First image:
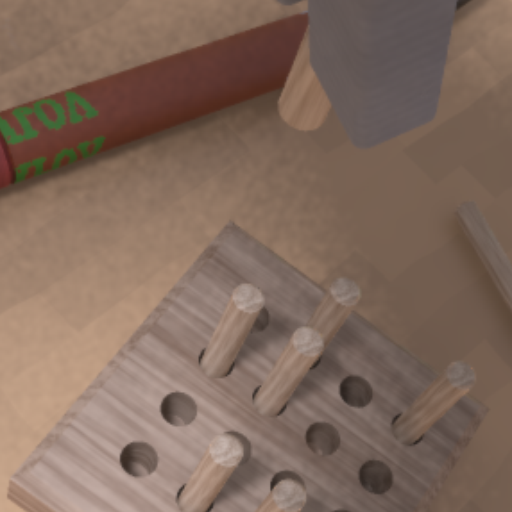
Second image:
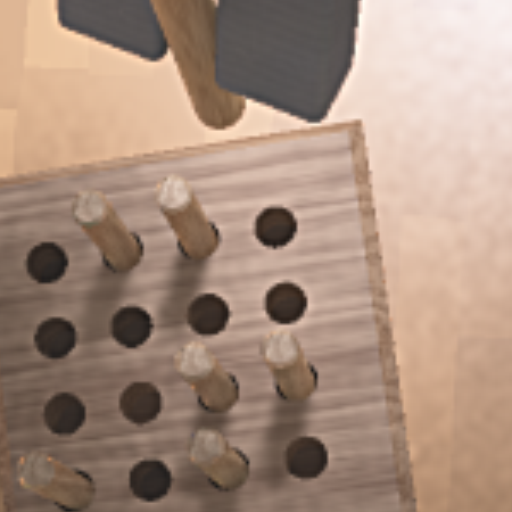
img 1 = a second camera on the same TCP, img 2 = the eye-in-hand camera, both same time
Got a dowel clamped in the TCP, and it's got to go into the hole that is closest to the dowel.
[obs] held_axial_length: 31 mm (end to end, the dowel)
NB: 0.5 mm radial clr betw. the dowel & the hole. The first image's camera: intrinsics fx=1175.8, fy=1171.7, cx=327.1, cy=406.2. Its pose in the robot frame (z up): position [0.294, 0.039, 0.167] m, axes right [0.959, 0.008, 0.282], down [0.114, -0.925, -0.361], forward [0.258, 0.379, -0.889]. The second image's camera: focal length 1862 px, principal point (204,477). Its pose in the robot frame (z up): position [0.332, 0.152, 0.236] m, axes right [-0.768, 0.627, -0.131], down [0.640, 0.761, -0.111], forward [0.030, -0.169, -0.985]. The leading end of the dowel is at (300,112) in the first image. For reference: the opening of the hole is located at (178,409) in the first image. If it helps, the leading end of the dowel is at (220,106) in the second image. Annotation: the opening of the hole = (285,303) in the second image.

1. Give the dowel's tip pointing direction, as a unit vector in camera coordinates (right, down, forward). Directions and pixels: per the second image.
[0.12, 0.13, 0.98]
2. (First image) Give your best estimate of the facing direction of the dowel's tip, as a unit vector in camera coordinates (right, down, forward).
[-0.27, 0.35, 0.90]
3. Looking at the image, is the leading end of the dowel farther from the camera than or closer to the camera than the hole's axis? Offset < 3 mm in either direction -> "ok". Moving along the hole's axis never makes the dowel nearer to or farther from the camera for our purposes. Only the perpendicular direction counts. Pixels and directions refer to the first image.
ok
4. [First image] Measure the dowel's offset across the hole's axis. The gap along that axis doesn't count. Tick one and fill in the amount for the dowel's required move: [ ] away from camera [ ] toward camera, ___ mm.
Away from camera, 1.2 mm
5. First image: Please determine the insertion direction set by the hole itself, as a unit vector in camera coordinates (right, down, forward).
[-0.28, 0.36, 0.89]
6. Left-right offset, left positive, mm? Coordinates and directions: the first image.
1.5 mm
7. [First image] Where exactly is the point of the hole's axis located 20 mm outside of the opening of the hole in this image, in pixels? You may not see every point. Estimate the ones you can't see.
(205,353)
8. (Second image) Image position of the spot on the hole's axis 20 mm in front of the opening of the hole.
(269,266)
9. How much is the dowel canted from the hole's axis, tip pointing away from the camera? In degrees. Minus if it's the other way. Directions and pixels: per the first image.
0.8
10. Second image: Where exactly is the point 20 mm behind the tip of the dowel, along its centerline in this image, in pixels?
(189,18)
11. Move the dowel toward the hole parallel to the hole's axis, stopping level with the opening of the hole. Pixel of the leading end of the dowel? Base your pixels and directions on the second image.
(293,290)
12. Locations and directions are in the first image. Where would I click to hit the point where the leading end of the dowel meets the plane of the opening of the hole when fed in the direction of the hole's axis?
(166,411)
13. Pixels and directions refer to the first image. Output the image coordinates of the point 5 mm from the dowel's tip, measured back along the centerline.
(315,77)
